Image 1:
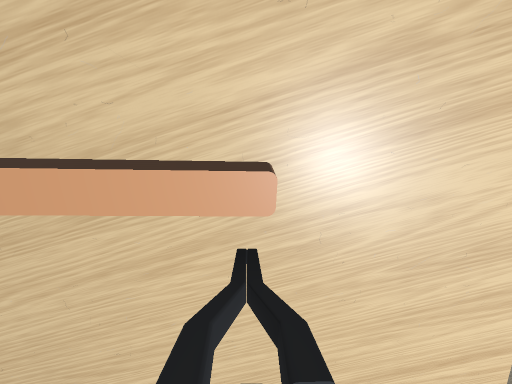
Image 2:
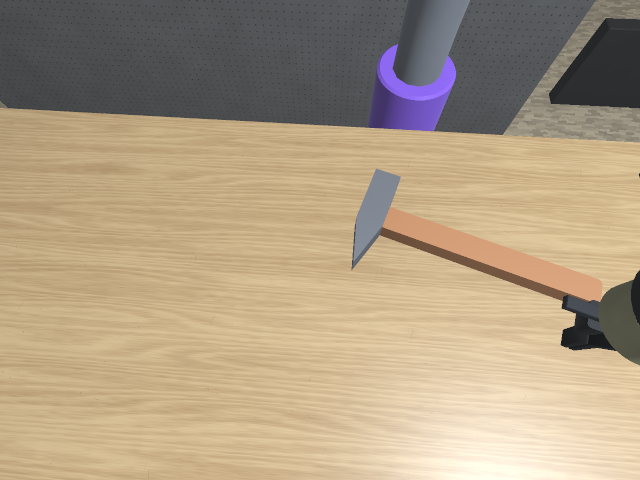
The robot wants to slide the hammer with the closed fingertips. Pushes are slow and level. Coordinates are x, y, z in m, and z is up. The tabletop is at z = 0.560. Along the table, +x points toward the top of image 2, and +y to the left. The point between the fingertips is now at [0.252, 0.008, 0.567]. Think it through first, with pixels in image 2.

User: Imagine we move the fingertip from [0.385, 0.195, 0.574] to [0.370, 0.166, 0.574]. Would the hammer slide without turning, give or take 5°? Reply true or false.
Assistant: Center of mass: [385, 217]
Path: [346, 199] to [376, 213]
Looking along the push, its line passes 0.001 m right of the center of mass.
That leaves almost no lever to turn it.
Answer: true
